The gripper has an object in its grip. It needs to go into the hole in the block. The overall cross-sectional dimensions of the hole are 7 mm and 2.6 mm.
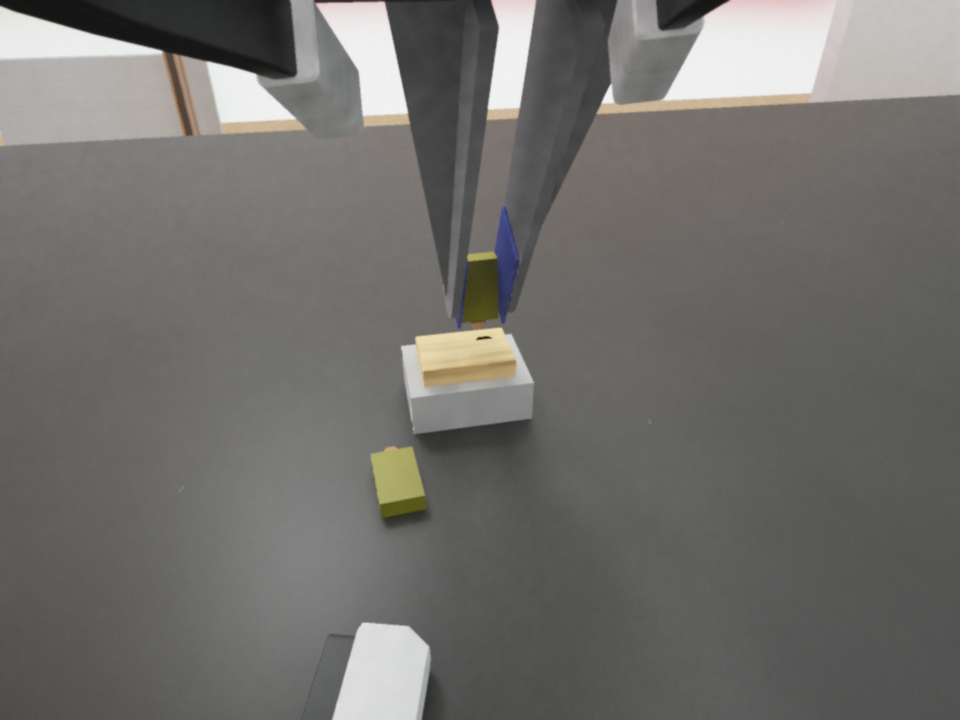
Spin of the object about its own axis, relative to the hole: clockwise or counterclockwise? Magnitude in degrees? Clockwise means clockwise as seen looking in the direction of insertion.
Can't tell exactly from this view: somewhere between 16° clockwise and 13° counterclockwise. I'd look again from closer, or from another side.
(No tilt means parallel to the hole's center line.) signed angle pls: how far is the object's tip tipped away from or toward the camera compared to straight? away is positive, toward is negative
-2°
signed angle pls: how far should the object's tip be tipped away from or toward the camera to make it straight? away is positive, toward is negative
+2°
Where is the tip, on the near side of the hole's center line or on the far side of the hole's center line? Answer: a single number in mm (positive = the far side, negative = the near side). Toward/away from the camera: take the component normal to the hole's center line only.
-5.6
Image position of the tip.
[478, 328]
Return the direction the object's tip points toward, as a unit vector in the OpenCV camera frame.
[0.03, 0.85, 0.52]
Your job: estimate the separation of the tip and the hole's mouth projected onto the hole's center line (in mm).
7.9 mm
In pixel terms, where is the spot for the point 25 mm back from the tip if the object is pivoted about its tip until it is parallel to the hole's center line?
[477, 270]
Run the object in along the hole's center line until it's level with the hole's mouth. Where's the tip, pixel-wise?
[478, 345]
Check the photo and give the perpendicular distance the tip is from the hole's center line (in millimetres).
6.0 mm
